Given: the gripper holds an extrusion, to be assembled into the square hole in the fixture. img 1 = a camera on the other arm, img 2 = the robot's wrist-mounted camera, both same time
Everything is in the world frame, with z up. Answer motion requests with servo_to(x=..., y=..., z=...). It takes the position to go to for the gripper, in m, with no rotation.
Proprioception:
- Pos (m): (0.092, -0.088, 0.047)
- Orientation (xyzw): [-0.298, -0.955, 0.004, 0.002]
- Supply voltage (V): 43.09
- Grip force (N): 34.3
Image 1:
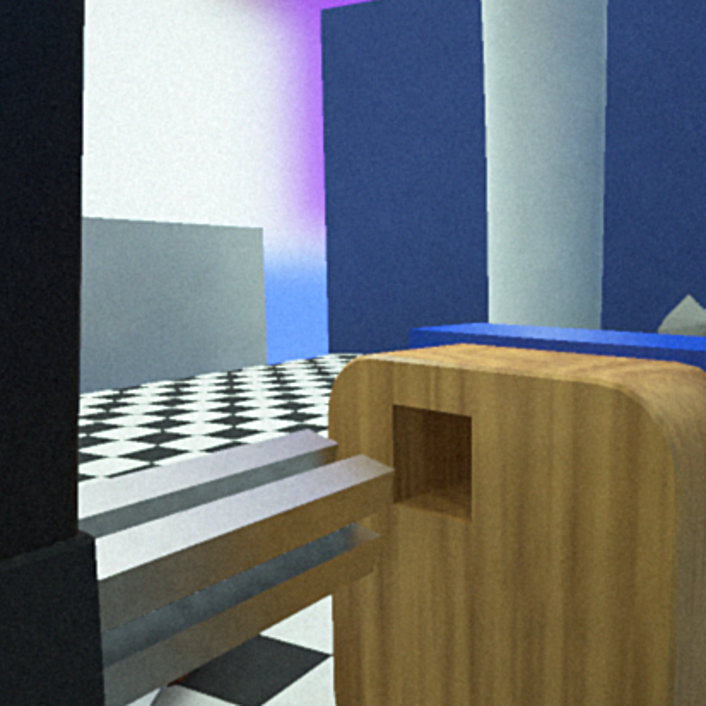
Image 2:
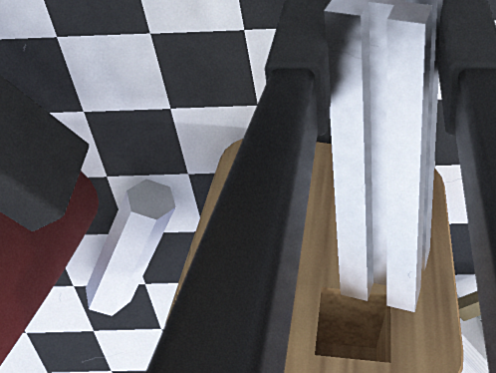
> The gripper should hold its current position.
servo_to(x=0.092, y=-0.088, z=0.047)
